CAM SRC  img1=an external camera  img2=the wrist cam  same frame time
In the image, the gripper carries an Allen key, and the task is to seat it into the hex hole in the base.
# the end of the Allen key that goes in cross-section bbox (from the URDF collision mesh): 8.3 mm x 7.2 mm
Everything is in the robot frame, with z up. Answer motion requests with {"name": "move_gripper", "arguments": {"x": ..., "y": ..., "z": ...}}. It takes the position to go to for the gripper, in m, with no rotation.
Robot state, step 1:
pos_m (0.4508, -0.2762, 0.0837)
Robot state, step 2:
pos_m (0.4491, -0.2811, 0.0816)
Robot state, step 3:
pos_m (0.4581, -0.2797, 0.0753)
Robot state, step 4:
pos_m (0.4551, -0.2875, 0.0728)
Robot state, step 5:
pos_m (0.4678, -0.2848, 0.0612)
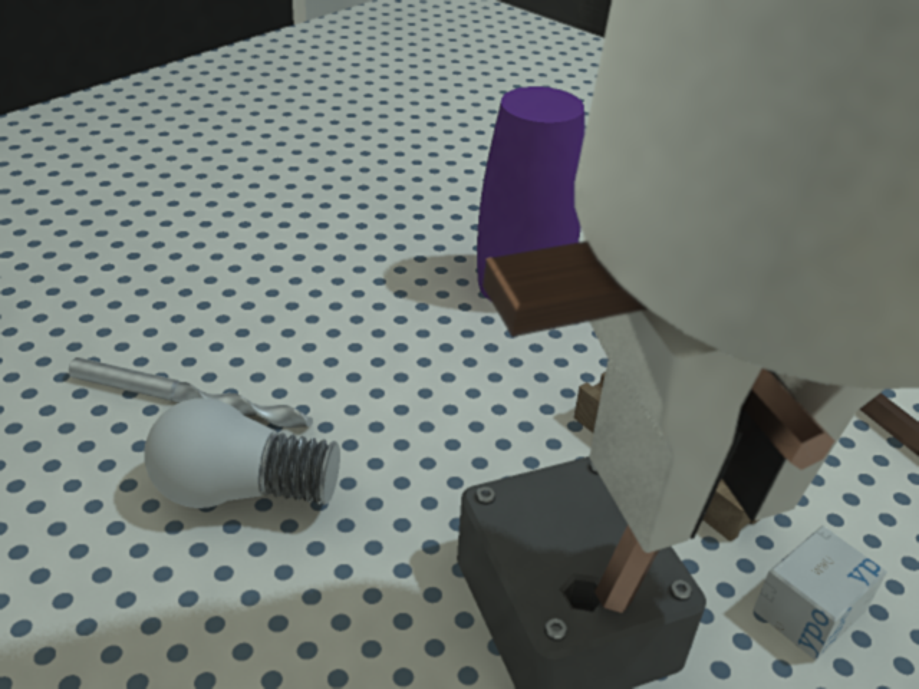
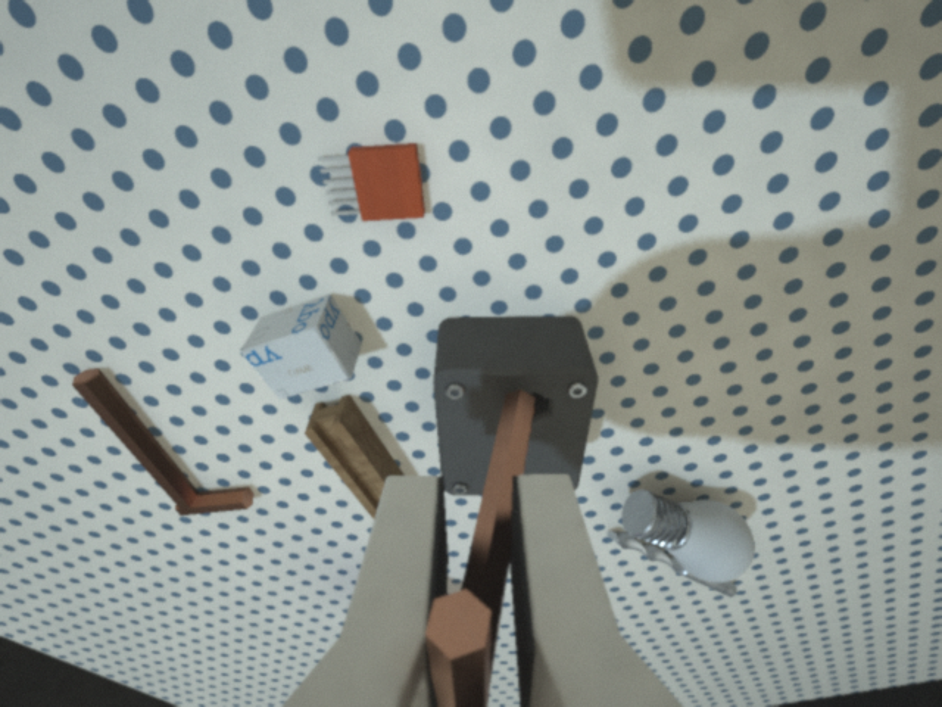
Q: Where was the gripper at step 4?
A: (0.4551, -0.2875, 0.0728)
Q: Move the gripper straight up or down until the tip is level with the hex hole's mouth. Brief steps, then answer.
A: Now at (0.4678, -0.2848, 0.0612)
Move by (0.0000, 0.0000, -0.0023)
x: 0.4678 + 0.0000 = 0.4678
y: -0.2848 + 0.0000 = -0.2848
z: 0.0612 - 0.0023 = 0.0589
Answer: {"name": "move_gripper", "arguments": {"x": 0.4678, "y": -0.2848, "z": 0.0589}}
